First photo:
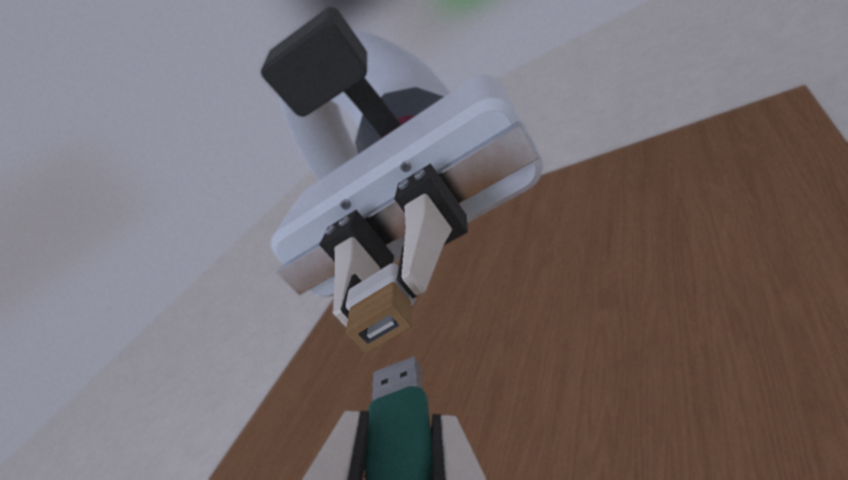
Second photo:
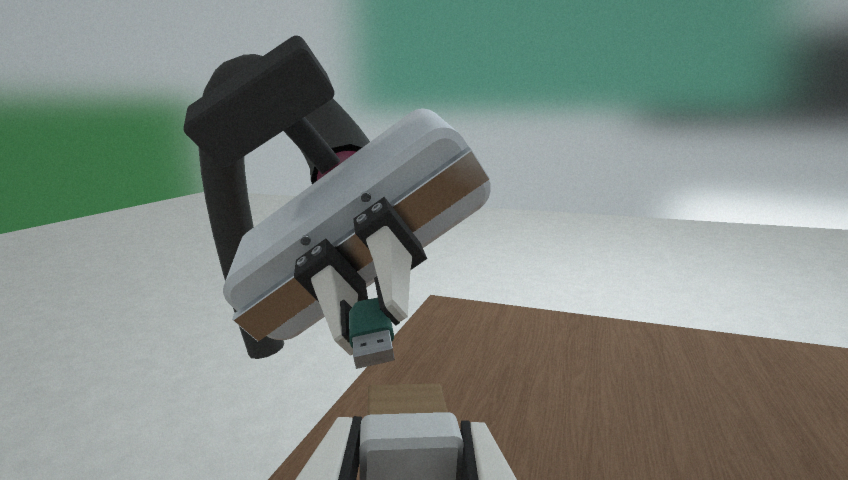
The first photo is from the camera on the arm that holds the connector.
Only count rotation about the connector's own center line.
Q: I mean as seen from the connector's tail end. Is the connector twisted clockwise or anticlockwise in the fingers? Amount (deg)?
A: 26° anticlockwise
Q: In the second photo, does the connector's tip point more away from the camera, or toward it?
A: toward
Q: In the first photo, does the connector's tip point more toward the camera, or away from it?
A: away
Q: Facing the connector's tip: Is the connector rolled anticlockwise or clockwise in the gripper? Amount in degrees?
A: 26° clockwise
